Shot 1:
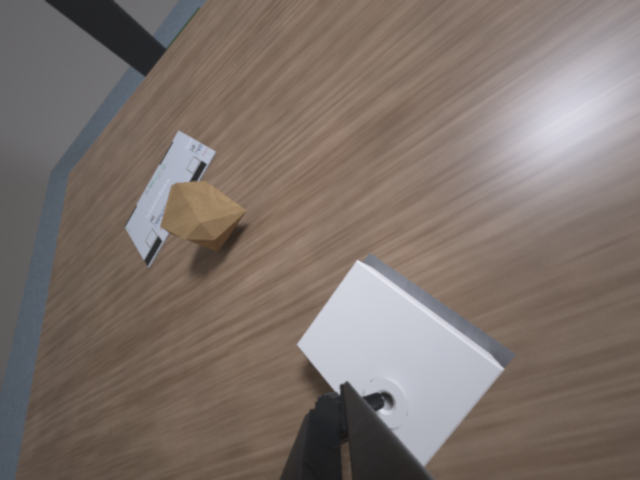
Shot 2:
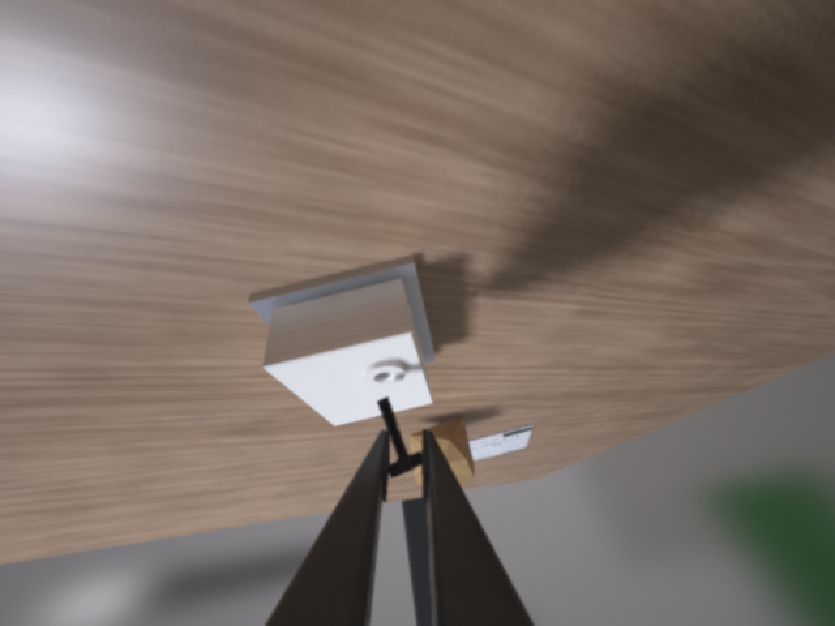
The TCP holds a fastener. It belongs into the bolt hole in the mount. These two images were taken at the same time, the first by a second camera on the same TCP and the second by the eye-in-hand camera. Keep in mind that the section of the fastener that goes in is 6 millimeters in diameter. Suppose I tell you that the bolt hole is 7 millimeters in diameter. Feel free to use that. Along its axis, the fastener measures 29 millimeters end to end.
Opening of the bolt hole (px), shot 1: (385, 402)
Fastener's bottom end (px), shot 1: (378, 400)
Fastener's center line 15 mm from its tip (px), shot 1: (355, 409)
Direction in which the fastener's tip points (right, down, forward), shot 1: [0.74, 0.23, 0.63]
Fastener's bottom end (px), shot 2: (382, 399)
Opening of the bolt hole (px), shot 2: (384, 377)
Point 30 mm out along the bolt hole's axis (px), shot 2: (392, 448)
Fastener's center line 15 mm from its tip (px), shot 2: (395, 433)
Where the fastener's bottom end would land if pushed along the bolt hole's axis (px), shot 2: (380, 381)
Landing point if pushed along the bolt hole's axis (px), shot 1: (383, 393)
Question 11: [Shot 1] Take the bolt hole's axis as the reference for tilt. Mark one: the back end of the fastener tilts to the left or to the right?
left
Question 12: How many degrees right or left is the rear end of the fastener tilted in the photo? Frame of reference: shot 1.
20° left.
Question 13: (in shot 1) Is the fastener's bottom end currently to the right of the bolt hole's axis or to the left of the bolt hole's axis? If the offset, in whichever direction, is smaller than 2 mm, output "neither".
neither
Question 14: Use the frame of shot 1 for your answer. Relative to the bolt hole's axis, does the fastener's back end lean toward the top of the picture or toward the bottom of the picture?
Up
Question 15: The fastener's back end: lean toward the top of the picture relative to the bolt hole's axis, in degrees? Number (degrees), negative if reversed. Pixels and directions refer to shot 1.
+3
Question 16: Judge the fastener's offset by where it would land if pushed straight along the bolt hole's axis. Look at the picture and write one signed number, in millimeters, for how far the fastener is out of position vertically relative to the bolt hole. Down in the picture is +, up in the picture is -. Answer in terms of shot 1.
-3.4 mm
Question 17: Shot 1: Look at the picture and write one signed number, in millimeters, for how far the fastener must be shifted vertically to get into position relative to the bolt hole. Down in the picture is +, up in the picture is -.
+3.4 mm
